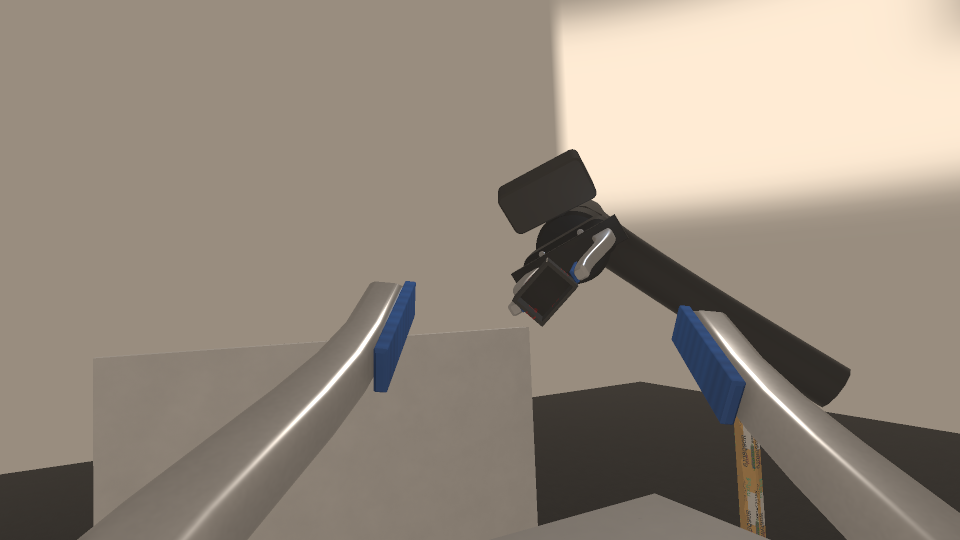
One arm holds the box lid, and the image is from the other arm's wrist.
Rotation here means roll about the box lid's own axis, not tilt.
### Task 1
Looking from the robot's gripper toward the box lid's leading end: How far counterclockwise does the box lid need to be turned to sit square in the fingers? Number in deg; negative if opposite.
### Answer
19
